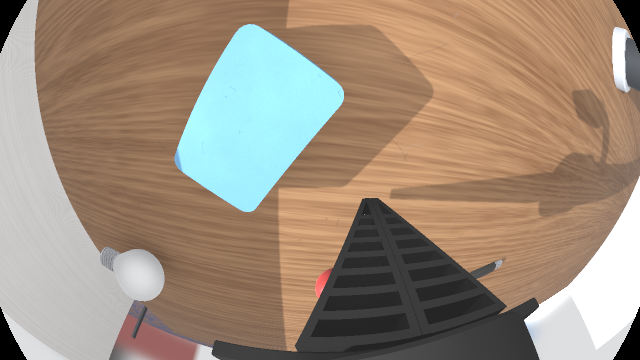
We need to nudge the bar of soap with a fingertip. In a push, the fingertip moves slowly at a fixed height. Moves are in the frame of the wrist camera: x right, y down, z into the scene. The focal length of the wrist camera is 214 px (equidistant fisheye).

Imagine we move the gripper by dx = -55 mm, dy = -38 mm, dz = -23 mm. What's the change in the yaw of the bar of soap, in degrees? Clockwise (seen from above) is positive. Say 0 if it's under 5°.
0

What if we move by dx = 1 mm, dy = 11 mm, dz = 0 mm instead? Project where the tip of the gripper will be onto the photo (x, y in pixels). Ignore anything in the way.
(371, 220)

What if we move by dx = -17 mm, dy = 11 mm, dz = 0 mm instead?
(341, 221)

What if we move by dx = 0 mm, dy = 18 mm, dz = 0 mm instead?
(368, 232)
